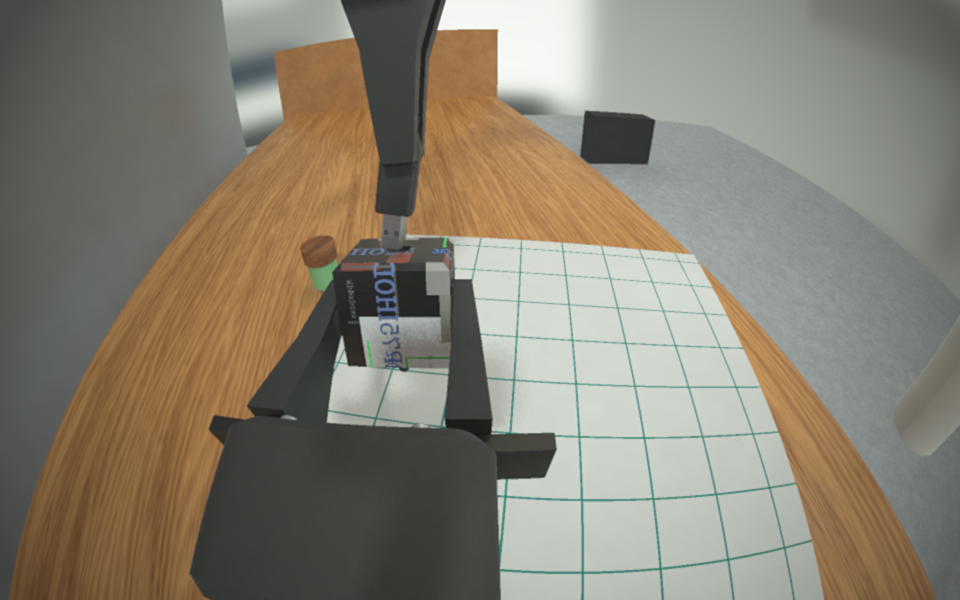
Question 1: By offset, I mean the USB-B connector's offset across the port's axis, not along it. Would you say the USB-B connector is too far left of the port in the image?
Yes

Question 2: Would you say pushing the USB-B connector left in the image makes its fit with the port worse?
Yes

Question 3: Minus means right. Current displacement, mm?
2.4 mm

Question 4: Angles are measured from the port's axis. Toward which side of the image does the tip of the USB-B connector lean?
Left

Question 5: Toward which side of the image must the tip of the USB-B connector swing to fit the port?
Right

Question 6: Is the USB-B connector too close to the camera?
Yes.

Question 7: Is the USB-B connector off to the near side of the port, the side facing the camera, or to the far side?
near
